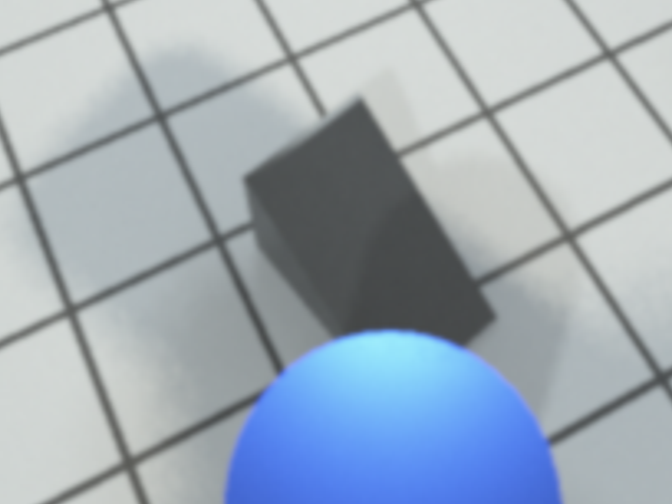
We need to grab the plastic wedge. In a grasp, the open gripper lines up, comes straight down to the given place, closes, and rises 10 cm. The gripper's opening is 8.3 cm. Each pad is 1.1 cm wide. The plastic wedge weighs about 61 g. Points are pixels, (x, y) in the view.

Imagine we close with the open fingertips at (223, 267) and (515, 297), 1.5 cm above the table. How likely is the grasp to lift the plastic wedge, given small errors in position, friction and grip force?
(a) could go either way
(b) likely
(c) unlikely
c
